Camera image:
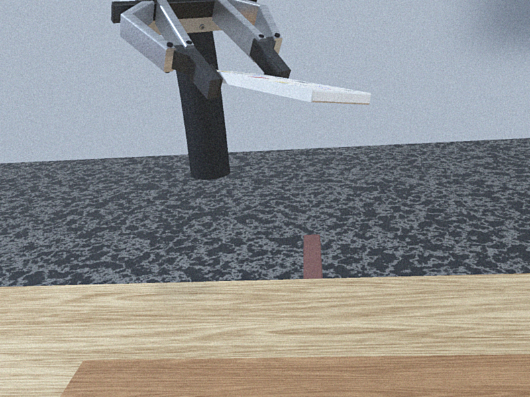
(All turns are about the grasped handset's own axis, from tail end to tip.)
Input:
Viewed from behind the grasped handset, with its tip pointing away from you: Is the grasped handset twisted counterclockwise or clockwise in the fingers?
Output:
Counterclockwise
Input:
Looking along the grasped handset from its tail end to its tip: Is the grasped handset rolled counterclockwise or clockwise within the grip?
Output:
Counterclockwise
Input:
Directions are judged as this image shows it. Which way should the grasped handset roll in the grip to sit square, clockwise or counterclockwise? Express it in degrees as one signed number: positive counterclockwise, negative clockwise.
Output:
10
